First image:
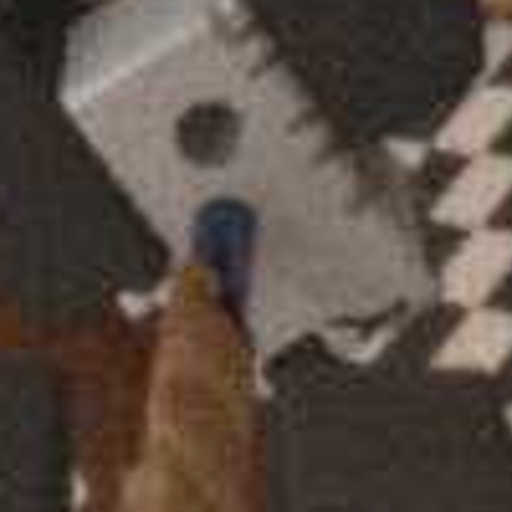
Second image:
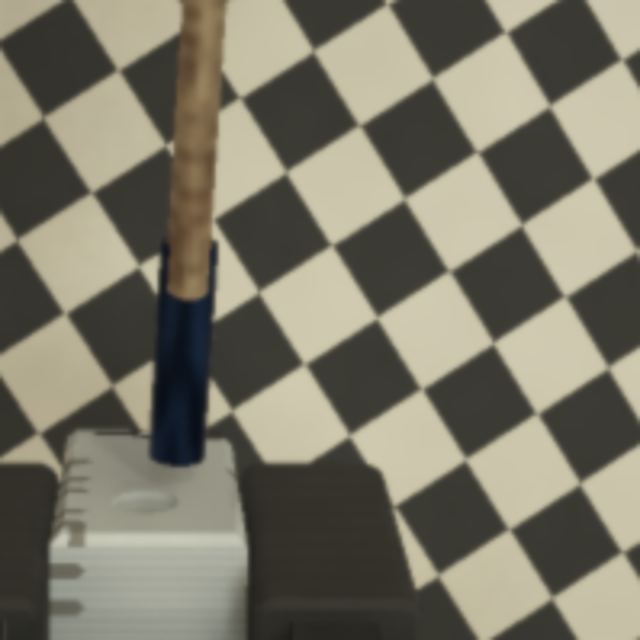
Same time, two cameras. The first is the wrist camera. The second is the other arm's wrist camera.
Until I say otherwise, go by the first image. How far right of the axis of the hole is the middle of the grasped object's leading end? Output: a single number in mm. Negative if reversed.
+0.7
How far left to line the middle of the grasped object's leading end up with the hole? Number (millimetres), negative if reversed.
+0.7
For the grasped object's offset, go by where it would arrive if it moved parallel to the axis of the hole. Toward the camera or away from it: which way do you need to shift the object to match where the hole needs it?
Toward
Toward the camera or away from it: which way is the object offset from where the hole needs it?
Away
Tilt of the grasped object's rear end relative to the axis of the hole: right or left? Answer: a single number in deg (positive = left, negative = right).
+3
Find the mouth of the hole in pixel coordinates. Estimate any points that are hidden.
x=211, y=135
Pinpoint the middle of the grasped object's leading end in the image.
x=225, y=224
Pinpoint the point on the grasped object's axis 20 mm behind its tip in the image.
x=207, y=378
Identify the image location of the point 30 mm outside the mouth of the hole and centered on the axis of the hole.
x=215, y=365
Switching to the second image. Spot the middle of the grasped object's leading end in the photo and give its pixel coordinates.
x=176, y=457
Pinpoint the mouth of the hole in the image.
x=145, y=501
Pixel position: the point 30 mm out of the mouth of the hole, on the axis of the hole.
x=147, y=36
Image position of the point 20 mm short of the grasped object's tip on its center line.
x=194, y=165
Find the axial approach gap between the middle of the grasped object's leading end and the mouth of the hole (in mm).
1.5
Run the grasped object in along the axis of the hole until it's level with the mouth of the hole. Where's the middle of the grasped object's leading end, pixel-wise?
x=176, y=479
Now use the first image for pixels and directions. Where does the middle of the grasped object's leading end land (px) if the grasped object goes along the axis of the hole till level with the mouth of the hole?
x=225, y=214
